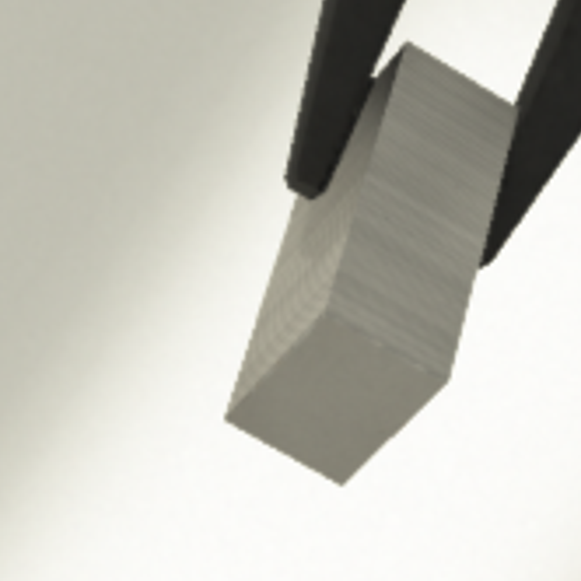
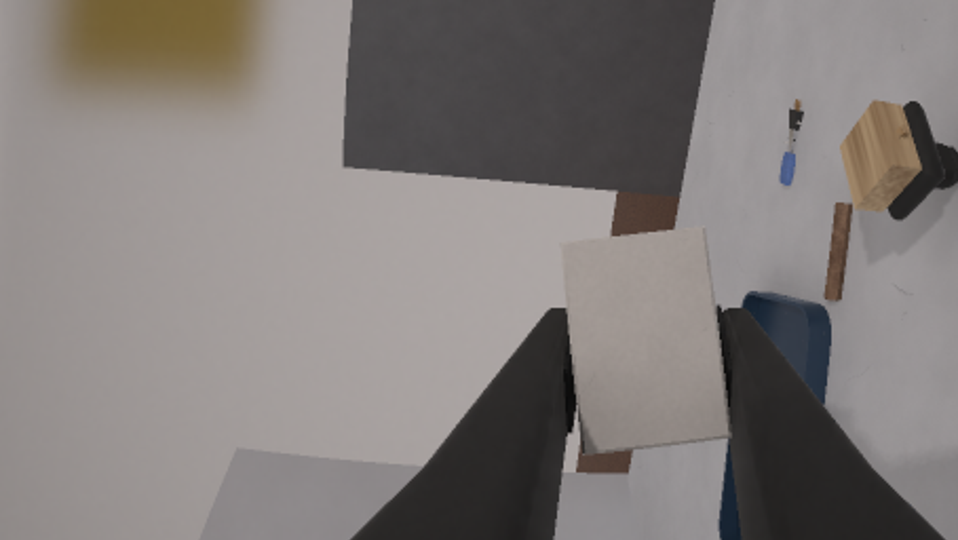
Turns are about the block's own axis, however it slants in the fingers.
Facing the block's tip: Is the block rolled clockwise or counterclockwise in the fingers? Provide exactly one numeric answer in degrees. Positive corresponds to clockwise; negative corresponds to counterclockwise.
6.6

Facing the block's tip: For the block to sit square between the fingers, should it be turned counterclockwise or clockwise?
Counterclockwise
